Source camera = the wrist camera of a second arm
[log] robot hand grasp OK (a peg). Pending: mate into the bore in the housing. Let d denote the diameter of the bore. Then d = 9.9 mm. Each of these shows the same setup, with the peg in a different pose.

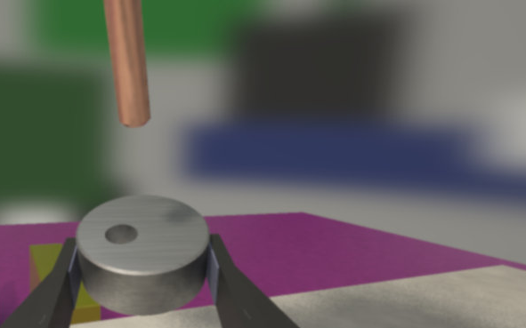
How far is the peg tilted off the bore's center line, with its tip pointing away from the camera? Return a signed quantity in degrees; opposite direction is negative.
-1
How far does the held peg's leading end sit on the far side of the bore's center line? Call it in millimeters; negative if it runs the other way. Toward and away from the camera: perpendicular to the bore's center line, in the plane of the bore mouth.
-1.4

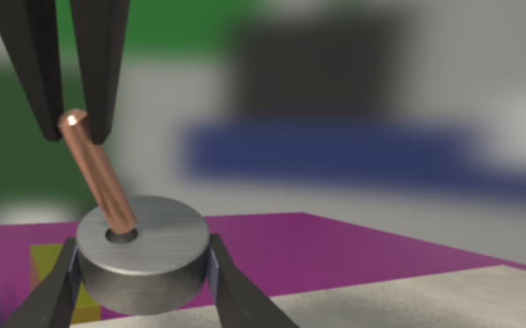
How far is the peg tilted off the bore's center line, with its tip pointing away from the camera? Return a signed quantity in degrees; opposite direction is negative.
2
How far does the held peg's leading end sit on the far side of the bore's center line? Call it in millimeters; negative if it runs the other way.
-0.8

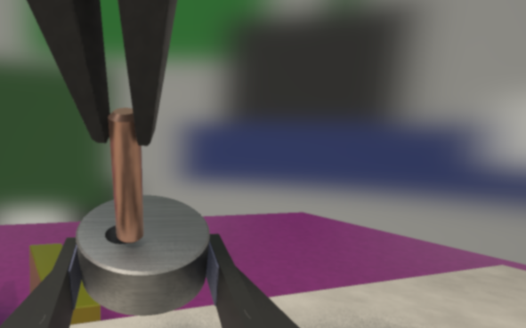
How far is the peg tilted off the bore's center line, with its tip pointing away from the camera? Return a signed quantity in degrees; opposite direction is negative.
0
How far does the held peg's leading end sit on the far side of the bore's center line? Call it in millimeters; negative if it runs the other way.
-3.7

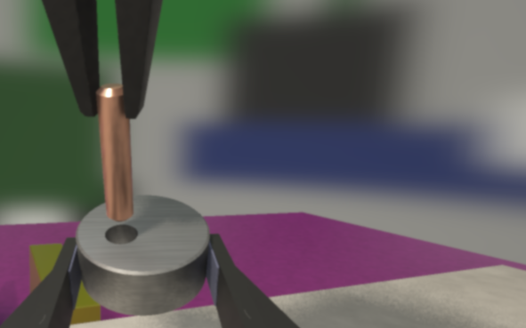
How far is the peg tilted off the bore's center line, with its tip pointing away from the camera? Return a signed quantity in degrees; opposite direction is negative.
0
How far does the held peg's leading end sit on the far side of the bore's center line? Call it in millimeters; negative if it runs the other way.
0.0

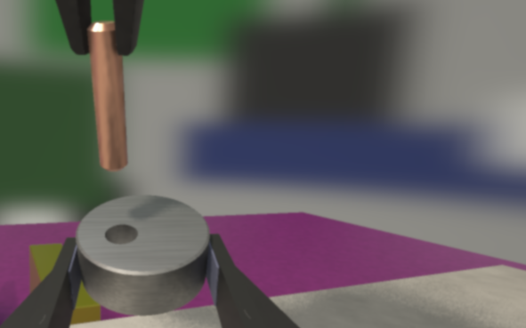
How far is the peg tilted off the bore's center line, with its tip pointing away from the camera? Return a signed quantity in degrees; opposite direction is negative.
1
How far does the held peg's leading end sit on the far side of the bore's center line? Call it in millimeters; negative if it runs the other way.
5.4

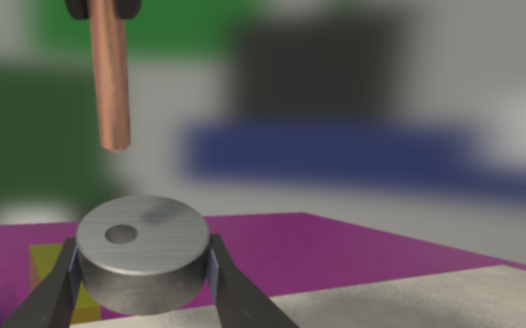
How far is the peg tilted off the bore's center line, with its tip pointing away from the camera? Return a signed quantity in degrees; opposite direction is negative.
0
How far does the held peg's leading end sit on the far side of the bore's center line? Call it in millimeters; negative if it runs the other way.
0.4

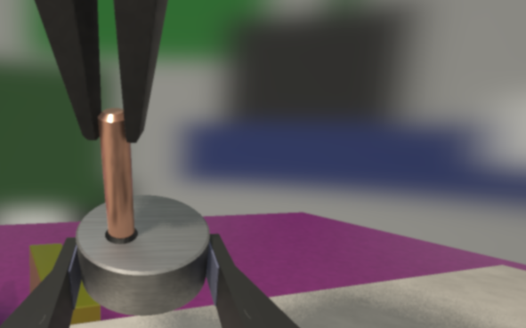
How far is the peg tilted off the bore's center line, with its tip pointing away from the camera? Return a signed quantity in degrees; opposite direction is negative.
0
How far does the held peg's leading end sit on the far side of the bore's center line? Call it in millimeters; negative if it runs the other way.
-0.1

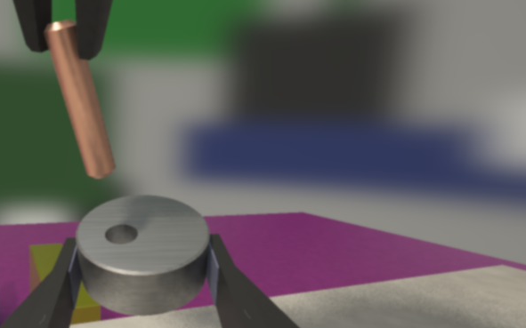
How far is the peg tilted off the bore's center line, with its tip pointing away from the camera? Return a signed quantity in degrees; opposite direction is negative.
-4
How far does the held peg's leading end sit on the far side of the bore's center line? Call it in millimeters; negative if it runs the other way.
-1.3
